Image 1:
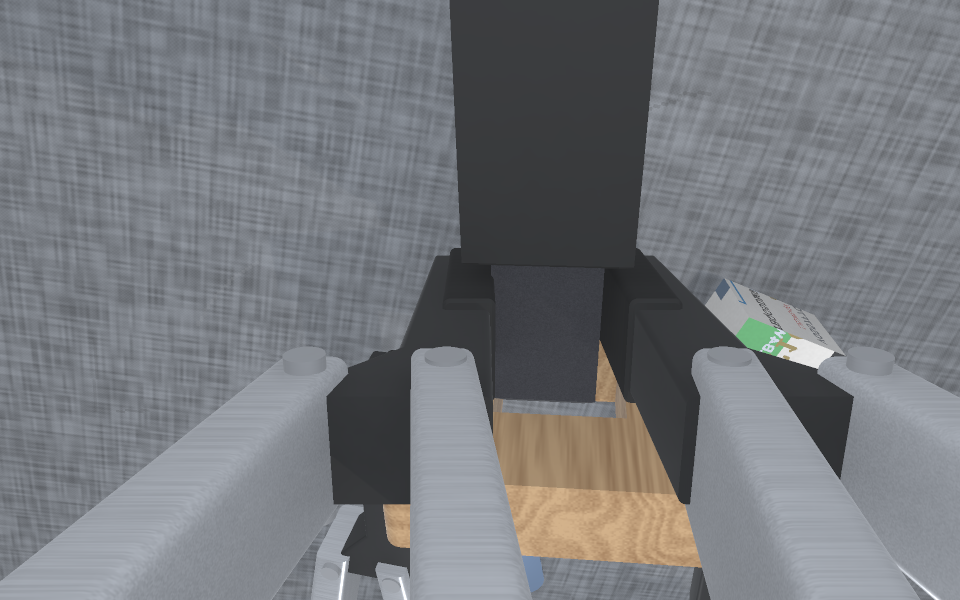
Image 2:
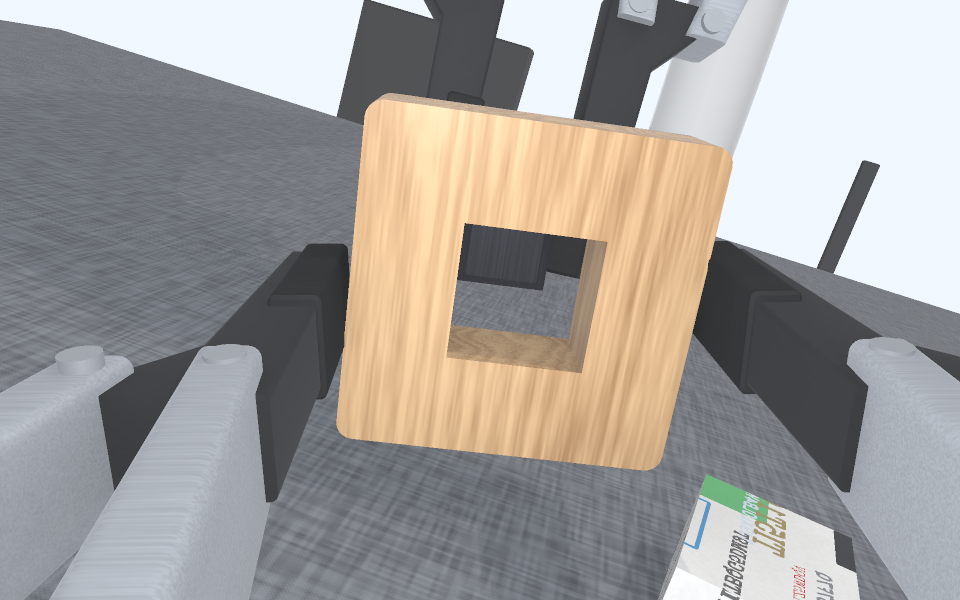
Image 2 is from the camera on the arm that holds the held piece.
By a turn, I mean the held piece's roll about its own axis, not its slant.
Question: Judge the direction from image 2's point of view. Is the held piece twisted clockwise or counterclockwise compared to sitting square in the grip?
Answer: clockwise
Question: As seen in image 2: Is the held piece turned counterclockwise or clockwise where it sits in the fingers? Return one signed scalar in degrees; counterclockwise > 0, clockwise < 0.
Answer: -8
